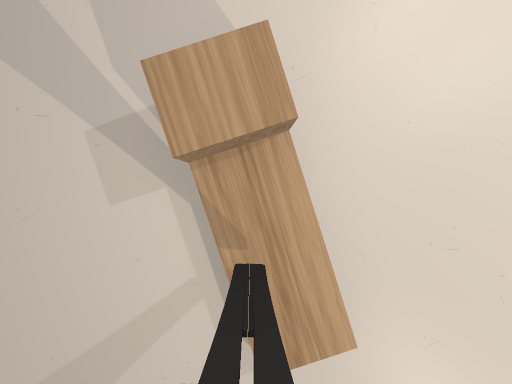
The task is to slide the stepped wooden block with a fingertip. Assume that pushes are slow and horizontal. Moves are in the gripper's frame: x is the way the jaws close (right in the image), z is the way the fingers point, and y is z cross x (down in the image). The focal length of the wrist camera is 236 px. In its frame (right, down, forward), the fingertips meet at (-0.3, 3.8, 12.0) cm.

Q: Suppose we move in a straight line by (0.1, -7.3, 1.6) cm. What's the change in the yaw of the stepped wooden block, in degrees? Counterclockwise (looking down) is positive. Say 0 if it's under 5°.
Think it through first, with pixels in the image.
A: The push goes from (249, 266) to (255, 116).
In the image, it goes mostly up.
The center of mass is at (253, 190).
The push's line passes through the center of mass.
Pushing up, through the center of mass, slides it with almost no turn.
Answer: 0
